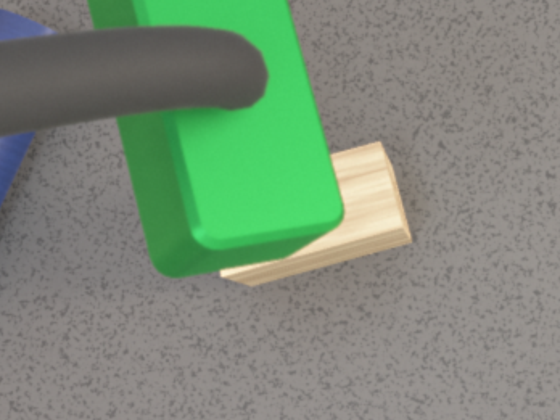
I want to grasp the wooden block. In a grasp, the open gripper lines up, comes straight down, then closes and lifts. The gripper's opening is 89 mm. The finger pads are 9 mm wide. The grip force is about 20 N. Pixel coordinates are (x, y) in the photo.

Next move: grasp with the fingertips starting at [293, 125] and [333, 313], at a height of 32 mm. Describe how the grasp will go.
It's held firmly, and lifts cleanly.
